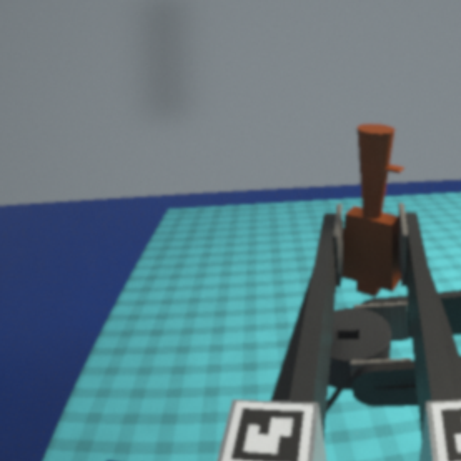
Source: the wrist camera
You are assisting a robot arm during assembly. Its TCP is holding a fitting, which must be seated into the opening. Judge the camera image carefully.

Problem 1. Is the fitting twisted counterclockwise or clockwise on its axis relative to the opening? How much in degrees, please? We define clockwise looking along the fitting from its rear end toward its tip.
Unclear from this view: somewhere between 39° clockwise and 11° clockwise. I'd look again from closer, or from another side.

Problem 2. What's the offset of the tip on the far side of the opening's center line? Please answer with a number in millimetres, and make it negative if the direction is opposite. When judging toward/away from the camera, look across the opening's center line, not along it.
8.0

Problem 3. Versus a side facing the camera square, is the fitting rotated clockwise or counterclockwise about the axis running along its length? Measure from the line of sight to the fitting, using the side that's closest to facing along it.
Clockwise

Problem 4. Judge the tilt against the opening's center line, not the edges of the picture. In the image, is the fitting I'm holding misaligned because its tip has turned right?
No

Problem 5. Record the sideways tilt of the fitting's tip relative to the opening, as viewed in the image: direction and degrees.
Left, 3°

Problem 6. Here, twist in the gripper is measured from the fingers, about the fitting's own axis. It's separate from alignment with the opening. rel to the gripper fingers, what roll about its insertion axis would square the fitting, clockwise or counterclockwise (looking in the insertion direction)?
counterclockwise

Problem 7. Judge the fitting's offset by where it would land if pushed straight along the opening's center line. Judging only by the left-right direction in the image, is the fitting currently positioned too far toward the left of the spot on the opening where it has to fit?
No

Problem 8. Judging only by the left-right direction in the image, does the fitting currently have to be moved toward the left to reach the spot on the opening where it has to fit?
Yes

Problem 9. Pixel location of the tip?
(368, 291)

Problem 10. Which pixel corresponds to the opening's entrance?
(347, 334)

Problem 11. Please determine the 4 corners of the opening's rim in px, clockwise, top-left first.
(336, 329), (359, 329), (359, 339), (335, 339)

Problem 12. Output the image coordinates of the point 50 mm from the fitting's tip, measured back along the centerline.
(374, 163)

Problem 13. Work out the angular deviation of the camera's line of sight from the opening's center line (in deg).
48°

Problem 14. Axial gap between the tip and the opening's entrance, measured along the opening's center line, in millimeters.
14.0 mm

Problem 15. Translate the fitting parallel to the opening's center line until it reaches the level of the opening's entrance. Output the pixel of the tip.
(369, 320)

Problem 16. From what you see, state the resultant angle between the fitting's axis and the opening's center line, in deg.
3°
